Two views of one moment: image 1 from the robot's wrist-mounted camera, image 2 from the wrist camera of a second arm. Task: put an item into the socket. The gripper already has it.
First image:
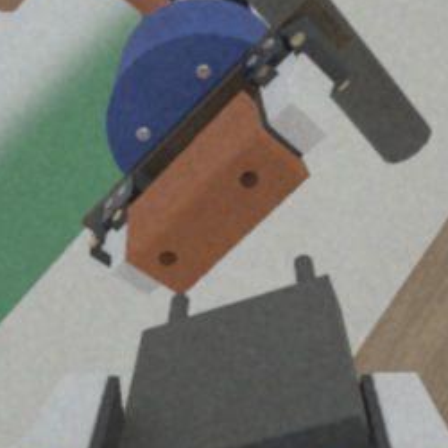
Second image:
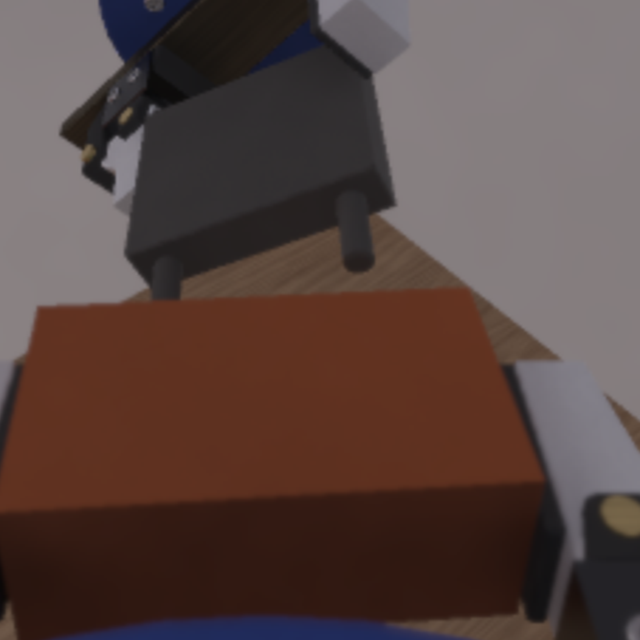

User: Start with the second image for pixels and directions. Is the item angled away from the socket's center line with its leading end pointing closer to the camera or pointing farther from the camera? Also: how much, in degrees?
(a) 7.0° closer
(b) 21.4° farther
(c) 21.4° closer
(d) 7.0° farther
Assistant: d
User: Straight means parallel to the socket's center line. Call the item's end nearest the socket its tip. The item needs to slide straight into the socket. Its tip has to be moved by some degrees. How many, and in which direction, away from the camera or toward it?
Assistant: 7.0 degrees, toward the camera.
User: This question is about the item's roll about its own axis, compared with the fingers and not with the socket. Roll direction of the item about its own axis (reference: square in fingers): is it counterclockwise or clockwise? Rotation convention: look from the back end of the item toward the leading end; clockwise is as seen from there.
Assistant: Counterclockwise
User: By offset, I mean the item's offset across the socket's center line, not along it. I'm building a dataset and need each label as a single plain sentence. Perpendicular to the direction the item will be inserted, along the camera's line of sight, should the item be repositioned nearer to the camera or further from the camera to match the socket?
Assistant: It should be repositioned nearer to the camera.
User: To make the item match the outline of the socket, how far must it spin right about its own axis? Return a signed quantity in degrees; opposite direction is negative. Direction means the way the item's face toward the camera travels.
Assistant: +25.6
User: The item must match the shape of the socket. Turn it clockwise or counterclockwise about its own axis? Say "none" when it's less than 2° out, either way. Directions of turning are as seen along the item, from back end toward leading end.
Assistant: Counterclockwise
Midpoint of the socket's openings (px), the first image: [207, 220]
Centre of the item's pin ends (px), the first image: [240, 280]
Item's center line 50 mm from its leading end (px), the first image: [240, 433]
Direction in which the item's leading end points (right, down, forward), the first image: [-0.01, -0.44, 0.90]
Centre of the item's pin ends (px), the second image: [258, 298]
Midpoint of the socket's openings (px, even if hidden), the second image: [265, 338]
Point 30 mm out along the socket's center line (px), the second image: [253, 211]
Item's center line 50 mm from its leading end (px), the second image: [257, 113]
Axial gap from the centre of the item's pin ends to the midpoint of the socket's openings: 20.2 mm
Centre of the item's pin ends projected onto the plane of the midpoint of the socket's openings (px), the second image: [266, 392]
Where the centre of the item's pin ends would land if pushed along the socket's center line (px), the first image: [232, 238]
